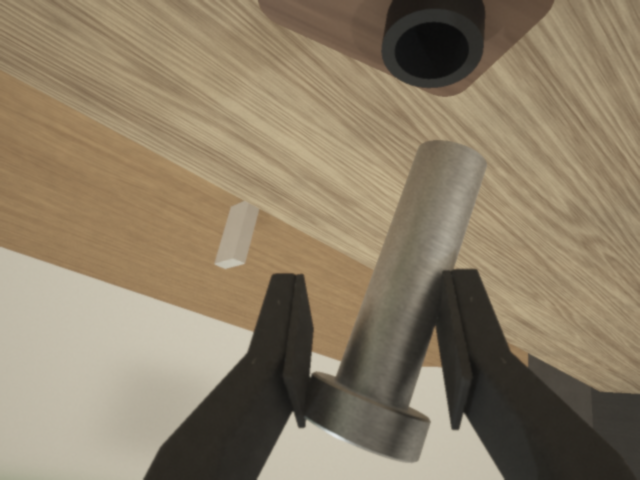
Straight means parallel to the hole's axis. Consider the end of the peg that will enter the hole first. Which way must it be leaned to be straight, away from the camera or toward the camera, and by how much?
Away from the camera, 9°

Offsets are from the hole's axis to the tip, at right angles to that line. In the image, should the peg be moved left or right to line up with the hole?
Left

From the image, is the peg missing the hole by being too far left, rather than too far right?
No

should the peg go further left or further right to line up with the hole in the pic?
further left

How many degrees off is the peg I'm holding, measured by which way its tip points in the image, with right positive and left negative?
13°

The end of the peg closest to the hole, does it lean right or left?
It leans right.

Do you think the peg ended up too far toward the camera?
No

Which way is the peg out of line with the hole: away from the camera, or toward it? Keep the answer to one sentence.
It is out of line away from the camera.

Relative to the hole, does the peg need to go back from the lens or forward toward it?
Forward toward the lens, 10.6 mm.
